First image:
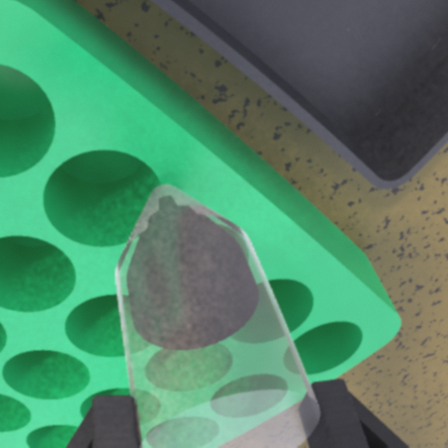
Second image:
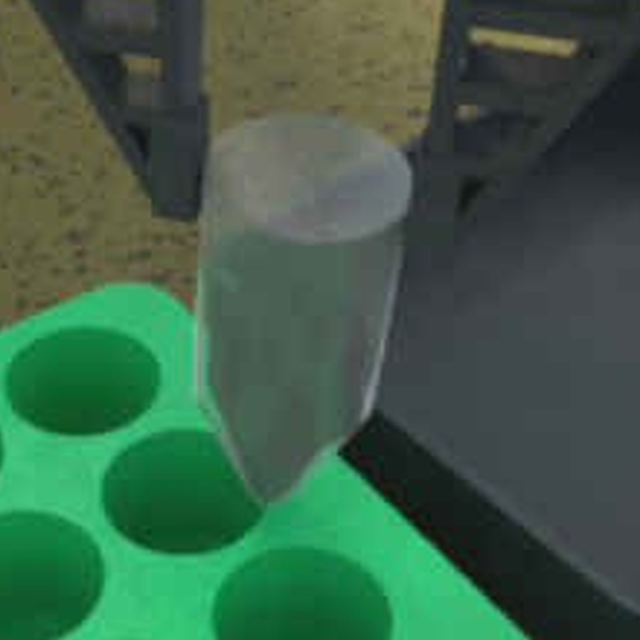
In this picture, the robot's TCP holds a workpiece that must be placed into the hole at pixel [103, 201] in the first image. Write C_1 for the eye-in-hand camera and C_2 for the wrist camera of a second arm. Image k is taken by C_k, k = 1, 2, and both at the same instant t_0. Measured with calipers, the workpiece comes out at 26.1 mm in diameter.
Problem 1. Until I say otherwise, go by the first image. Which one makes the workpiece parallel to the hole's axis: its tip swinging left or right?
right
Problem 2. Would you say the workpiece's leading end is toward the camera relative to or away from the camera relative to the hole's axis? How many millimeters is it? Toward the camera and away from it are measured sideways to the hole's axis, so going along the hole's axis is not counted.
toward, 0.1 mm
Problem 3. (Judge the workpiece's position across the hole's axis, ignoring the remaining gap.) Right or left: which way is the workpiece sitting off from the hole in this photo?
right
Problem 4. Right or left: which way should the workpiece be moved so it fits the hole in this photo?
left
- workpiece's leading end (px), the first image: (164, 196)
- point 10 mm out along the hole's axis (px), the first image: (104, 230)
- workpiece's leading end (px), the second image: (270, 491)
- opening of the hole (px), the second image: (184, 489)
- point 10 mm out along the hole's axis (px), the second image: (183, 446)
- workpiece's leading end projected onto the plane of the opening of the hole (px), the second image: (270, 496)
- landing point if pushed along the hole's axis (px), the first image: (164, 193)
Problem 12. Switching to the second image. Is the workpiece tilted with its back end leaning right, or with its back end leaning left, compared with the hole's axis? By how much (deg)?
right, 3°
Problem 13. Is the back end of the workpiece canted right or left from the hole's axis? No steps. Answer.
right
